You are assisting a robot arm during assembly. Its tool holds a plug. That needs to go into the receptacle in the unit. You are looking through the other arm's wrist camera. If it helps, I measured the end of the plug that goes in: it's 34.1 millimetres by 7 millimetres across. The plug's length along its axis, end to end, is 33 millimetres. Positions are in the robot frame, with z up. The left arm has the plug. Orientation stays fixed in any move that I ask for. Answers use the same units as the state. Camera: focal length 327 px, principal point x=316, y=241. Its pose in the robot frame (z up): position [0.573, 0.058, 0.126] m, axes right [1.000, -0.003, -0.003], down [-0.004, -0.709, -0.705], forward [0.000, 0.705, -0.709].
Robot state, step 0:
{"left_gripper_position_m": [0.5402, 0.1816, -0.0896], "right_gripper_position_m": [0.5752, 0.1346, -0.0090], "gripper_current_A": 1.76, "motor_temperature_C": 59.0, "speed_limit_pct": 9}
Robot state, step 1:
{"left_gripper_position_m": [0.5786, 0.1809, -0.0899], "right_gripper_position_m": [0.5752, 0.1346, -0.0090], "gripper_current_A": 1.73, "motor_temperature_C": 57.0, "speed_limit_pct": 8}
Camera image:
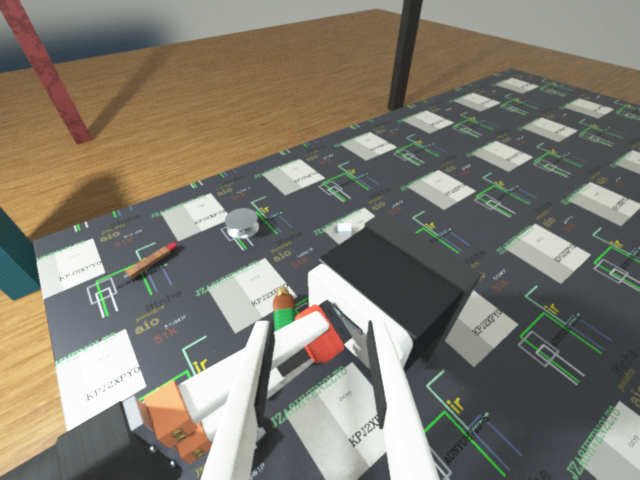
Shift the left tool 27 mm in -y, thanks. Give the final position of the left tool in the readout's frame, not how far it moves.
[0.5786, 0.1539, -0.0899]
